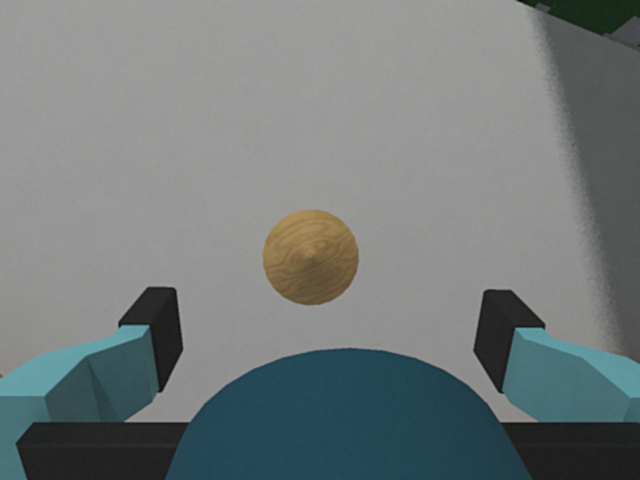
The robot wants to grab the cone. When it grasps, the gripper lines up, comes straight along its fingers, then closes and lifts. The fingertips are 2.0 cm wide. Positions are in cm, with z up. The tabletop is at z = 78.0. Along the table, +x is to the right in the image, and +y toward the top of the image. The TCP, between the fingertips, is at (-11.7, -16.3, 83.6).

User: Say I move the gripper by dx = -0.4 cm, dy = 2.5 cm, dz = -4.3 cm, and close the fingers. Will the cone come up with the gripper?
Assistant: No.
